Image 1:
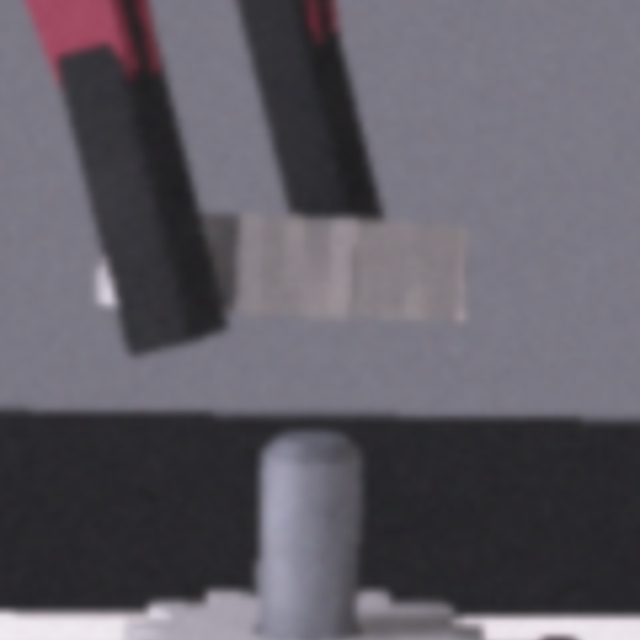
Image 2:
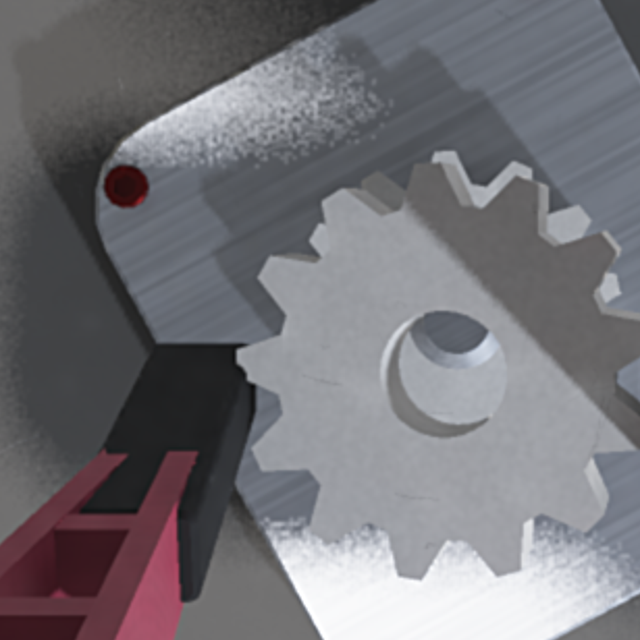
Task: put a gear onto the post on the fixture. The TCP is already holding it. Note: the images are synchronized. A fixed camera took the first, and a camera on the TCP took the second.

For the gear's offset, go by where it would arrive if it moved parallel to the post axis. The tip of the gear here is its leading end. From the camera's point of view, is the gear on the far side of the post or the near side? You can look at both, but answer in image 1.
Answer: The far side
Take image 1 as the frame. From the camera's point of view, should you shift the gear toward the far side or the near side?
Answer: The near side
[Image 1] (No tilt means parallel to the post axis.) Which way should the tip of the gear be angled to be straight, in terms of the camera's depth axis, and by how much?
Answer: Away from the camera, 8°
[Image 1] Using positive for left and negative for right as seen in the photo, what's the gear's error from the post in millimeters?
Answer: +3.2 mm
